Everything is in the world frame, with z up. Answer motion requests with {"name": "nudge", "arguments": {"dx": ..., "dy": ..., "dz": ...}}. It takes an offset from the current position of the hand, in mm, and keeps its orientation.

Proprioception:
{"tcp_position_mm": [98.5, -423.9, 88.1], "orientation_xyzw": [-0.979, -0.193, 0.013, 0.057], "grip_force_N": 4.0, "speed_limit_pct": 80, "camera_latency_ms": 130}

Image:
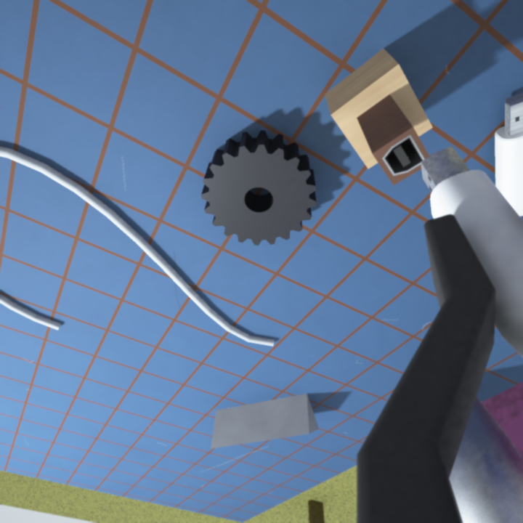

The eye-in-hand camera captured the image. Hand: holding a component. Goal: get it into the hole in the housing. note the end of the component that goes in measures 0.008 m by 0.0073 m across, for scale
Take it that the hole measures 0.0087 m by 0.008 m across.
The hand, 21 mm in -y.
{"name": "nudge", "arguments": {"dx": 0.0, "dy": -21.0, "dz": 0.0}}
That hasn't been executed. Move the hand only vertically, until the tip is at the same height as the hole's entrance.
{"name": "nudge", "arguments": {"dx": 0.0, "dy": 0.0, "dz": -11.7}}
